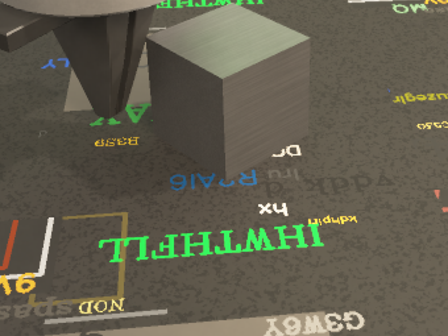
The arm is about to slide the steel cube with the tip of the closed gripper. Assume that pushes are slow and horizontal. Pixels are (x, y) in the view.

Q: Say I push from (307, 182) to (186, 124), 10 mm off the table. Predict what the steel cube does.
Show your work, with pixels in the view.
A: In the view, it goes mostly left.
The center of mass is at (229, 87). Projected to the push's height, it's at (230, 109).
The push's line passes below the center of mass.
Pushing left, below the center of mass, turns it clockwise.
Answer: It slides, and turns clockwise by about 50° (seen from above).
